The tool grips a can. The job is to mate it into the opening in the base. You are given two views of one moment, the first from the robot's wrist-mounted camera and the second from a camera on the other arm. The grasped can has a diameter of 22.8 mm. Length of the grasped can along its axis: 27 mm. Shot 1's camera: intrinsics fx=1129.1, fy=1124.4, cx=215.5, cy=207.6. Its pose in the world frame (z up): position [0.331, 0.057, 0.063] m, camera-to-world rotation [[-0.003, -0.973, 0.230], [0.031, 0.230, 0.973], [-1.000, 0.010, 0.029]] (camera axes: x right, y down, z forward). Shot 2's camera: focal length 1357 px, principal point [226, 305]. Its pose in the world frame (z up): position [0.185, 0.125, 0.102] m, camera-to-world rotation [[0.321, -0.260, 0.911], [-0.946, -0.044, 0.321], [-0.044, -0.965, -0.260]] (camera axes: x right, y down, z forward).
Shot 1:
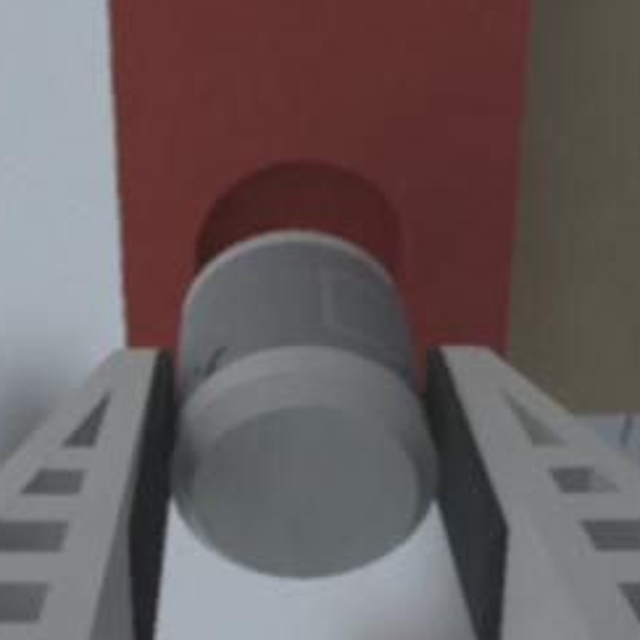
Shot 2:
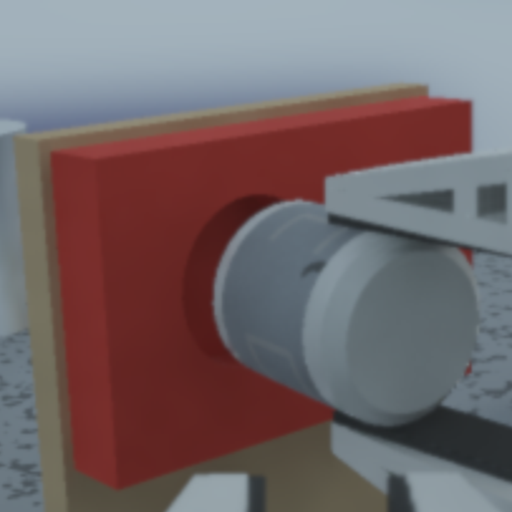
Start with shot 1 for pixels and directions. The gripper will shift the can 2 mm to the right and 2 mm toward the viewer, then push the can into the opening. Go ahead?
Not yet. Tilt the can's back end 8 degrees toward the viewer, pivoting on its leading end. Then make that move, and slide it straight in.
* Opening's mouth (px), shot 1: [301, 262]
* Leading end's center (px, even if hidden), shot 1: [291, 317]
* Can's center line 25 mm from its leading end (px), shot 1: [303, 477]
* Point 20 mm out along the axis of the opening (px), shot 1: [311, 342]
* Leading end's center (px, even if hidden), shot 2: [282, 286]
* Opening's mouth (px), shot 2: [253, 282]
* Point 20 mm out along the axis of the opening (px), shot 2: [355, 308]
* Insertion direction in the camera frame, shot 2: [-0.62, -0.18, 0.76]
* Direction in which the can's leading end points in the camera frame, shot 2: [-0.51, -0.20, 0.84]
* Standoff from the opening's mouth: 9 mm
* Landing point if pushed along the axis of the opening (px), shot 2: [238, 275]
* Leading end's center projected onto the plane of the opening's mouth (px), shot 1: [288, 283]

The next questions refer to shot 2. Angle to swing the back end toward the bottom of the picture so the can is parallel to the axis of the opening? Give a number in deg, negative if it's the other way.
-3

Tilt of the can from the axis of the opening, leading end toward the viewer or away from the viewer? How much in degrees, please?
Away, 7 degrees
